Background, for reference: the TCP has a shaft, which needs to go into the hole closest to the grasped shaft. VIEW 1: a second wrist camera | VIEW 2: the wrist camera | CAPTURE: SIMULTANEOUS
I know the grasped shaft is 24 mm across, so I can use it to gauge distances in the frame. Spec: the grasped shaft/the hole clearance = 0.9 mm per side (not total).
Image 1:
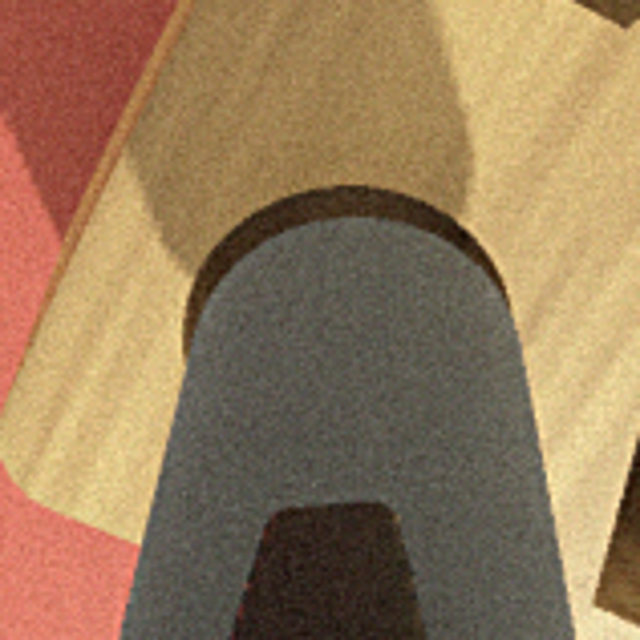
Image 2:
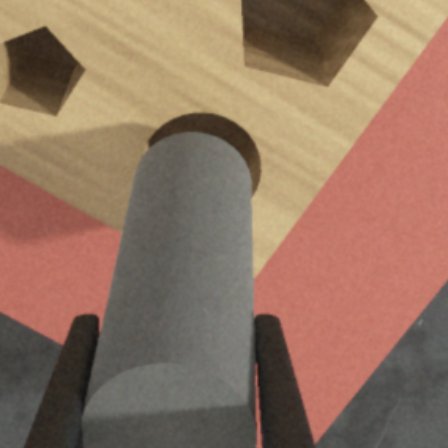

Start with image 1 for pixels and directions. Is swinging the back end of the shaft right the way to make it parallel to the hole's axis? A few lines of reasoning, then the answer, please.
Leading end at [356, 373]
10 mm back along its center line: [354, 429]
If it were straight, that would be at [359, 432]
The difference has a component of 4.7 px left
At about 14.96 px/mm, that's 4.7 / 14.96 = 0.3 mm
Its back end leans asin(0.3 / 10) = 2° that way, so its leading end points right
Answer: yes

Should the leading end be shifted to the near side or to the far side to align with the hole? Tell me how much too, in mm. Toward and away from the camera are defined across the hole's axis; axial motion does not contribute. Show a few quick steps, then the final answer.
Image 1: leading end at [356, 373], hole at [348, 340]
Image 2: leading end at [192, 186], hole at [200, 169]
Let g be the gap along the axis, d the offset away from image 1's camera, and s the offset to the right in image 1
s ≈ 0.5 mm
In image 1 it looks 2.5 mm out along the axis: 0.39 g + 0.92 d = 2.5
In image 2 it looks -1.6 mm across the axis (right is positive): 1.0 d + 0.04 s = -1.6
Solving: g = 10.2 mm, d = -1.6 mm
Answer: 1.6 mm to the far side

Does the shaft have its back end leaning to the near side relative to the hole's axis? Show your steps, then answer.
Leading end at [356, 373]
10 mm back along its center line: [354, 429]
If it were straight, that would be at [359, 432]
The difference has a component of 3.9 px to the near side
At about 13.22 px/mm, that's 3.9 / 13.22 = 0.3 mm
Its back end leans asin(0.3 / 10) = 2° that way, so its leading end points to the far side
Answer: yes

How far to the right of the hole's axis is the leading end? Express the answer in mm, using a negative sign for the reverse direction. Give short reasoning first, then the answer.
Leading end at [356, 373], hole at [348, 340]
Gap along the axis ≈ 10.3 mm
Pushed straight in, it lands at [353, 320]
Its miss has a component of 6.7 px right
Scale that way ≈ 13.0 px/mm
Offset = 6.7 / 13.0 = 0.5 mm
Answer: 0.5
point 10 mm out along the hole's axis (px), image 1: [350, 392]
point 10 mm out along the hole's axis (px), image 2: [200, 188]
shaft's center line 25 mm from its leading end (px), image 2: [186, 246]
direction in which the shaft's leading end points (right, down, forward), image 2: [0.03, -0.37, 0.93]
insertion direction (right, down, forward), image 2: [0.00, -0.34, 0.94]
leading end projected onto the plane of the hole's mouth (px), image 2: [193, 166]

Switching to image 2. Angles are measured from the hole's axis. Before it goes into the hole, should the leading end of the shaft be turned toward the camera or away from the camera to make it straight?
away

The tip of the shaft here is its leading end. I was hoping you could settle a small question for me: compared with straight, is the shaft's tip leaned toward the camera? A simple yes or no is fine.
Yes
